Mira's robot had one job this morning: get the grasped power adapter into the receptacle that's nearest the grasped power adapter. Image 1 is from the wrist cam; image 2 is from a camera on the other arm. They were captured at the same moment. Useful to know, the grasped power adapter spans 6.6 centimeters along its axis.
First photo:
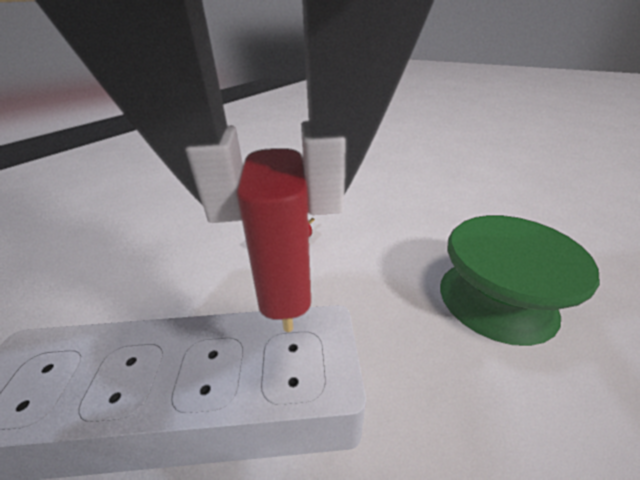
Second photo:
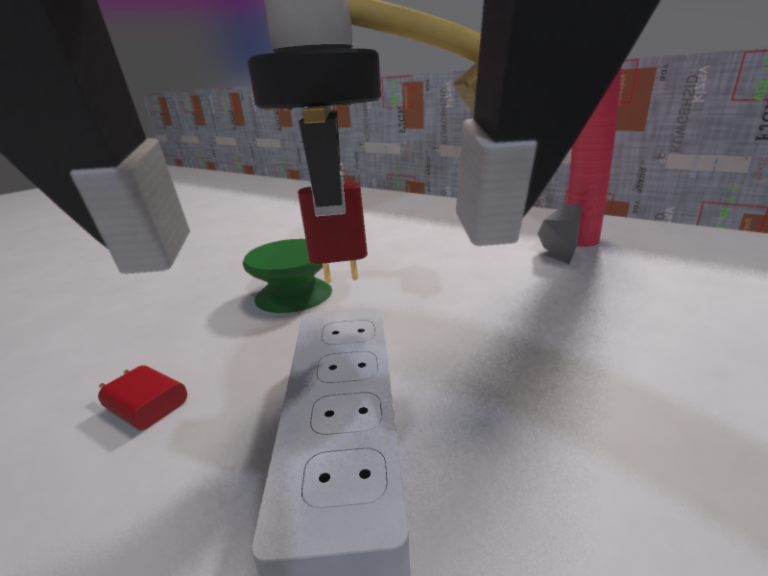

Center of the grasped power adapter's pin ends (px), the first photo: (288, 310)
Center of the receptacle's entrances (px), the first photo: (293, 364)
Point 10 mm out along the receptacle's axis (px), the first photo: (291, 353)
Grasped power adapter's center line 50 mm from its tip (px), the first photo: (277, 212)
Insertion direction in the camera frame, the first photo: [0.03, 0.79, 0.61]
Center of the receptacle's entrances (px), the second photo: (348, 331)
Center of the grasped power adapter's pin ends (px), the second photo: (341, 280)
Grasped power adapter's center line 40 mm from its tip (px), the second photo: (334, 225)
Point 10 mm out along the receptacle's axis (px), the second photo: (347, 319)
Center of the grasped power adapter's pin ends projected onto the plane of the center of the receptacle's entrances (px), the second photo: (347, 330)
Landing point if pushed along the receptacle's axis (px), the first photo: (295, 363)

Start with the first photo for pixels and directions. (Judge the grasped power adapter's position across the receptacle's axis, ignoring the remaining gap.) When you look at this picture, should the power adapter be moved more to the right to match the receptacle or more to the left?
left

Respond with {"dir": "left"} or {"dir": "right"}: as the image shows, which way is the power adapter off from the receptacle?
{"dir": "right"}

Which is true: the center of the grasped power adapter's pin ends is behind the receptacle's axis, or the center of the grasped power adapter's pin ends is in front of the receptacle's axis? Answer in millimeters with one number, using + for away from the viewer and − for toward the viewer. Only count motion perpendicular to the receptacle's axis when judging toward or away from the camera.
0.5
